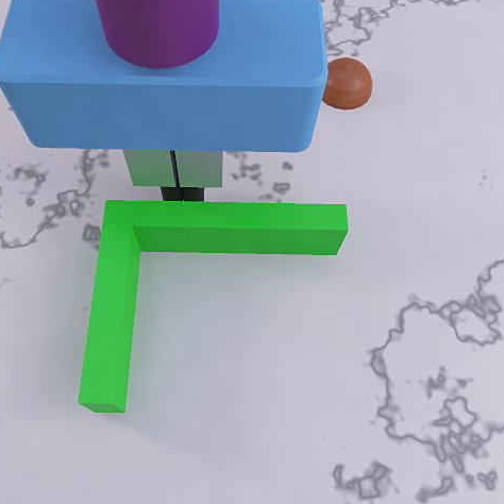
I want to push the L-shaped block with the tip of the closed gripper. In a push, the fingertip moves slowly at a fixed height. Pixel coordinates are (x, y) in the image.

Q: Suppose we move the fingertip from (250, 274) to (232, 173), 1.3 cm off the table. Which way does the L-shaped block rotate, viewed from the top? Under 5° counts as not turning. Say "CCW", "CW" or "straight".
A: CCW
